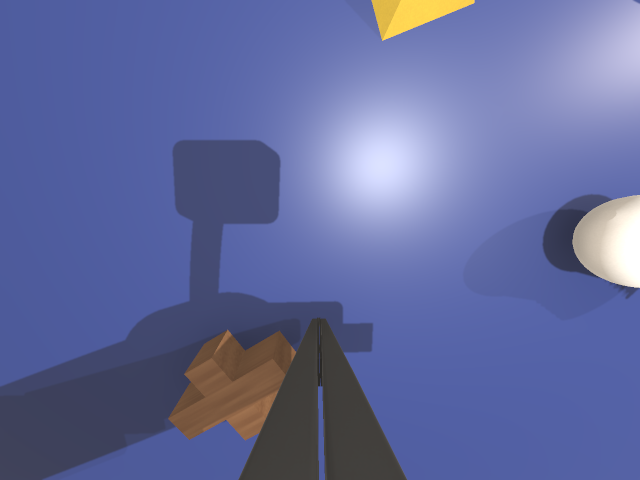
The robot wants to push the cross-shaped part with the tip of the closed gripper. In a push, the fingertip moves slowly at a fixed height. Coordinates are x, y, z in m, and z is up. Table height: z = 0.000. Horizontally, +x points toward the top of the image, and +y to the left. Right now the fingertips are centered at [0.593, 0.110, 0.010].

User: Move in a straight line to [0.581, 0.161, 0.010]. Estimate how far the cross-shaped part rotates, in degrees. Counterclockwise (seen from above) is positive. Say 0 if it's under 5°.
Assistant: 26
